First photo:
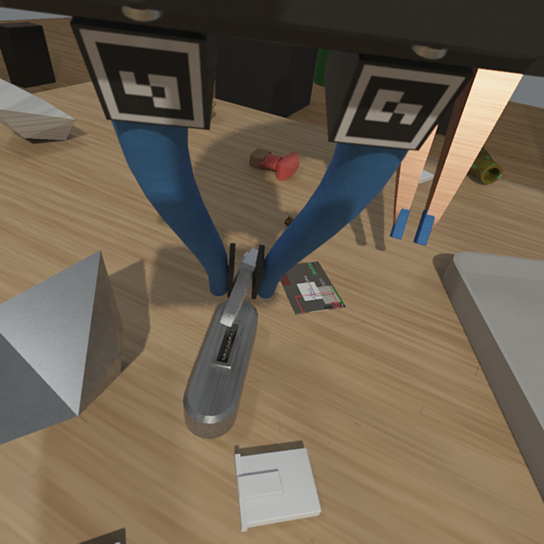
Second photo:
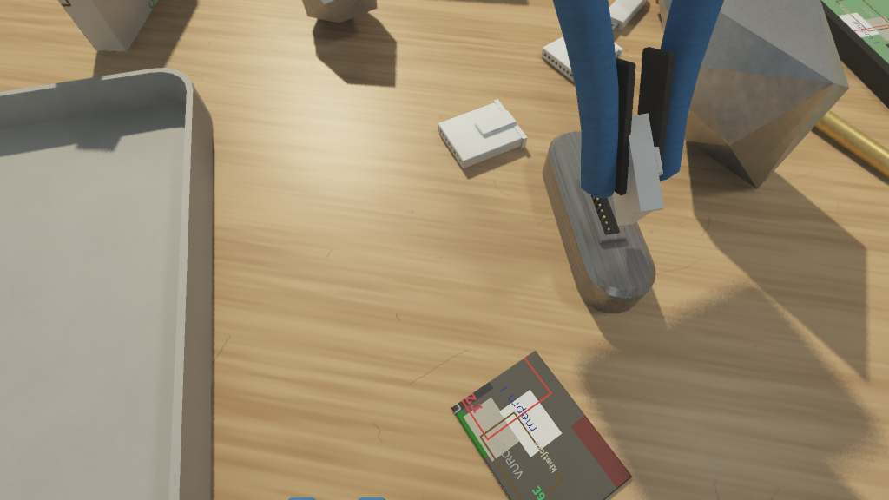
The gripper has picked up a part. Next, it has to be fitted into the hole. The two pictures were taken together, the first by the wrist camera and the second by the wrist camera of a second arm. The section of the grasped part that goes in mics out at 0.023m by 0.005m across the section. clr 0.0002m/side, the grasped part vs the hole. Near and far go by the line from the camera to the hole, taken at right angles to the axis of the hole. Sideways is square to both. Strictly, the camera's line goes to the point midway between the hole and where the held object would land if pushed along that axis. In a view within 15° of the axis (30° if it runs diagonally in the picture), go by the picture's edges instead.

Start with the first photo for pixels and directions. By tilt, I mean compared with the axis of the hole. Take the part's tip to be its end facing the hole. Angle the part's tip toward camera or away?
away

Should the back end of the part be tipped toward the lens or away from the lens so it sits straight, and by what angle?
Toward the lens, 19°

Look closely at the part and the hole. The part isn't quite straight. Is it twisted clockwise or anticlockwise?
clockwise

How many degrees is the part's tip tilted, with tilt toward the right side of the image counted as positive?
-16°

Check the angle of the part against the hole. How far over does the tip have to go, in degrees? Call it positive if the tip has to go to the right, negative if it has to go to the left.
+16°

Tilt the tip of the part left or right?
Right

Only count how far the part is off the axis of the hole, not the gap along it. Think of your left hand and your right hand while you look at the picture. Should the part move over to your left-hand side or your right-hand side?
It should move over to the left-hand side.

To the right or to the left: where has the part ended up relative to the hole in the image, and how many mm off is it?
To the right, 0.7 mm

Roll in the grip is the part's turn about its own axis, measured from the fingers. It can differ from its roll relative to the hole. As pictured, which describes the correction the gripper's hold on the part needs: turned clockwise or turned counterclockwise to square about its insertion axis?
It needs to be turned counterclockwise.

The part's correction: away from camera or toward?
Toward the camera.

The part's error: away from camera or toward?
Away from the camera.
